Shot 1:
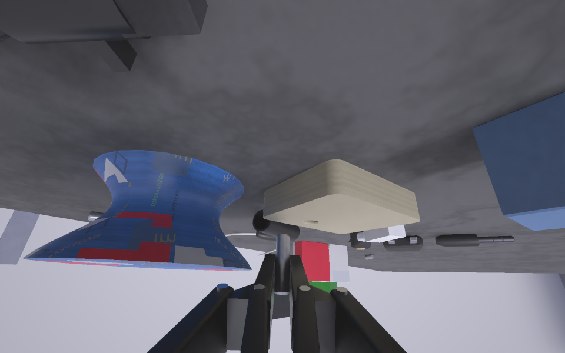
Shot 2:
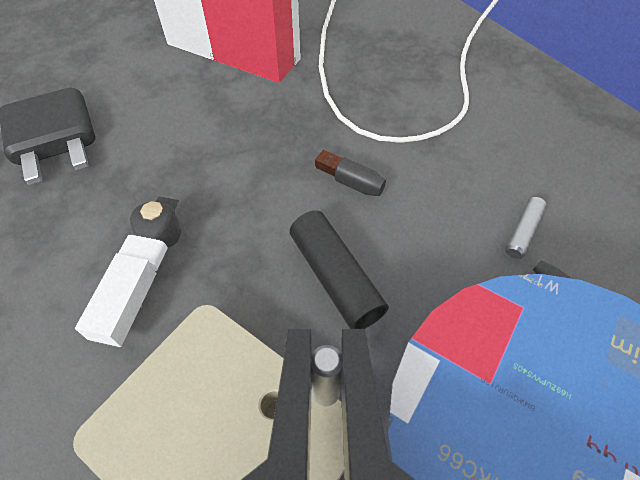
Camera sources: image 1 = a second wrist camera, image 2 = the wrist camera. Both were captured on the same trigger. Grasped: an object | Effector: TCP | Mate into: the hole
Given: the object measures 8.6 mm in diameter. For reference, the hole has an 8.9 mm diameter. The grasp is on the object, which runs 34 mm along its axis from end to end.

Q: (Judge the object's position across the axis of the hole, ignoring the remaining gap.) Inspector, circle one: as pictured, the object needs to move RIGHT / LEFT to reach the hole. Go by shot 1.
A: Right
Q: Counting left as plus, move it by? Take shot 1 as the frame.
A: -18 mm
